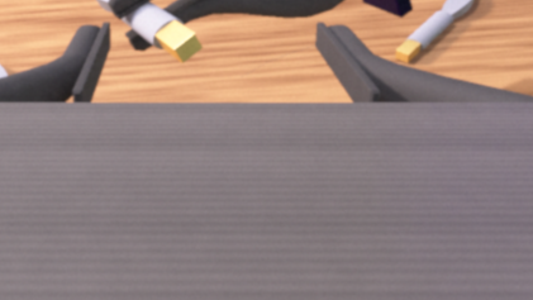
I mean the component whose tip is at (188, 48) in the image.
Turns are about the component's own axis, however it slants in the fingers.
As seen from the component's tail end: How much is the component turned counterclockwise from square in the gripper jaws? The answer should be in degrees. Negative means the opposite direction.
-4
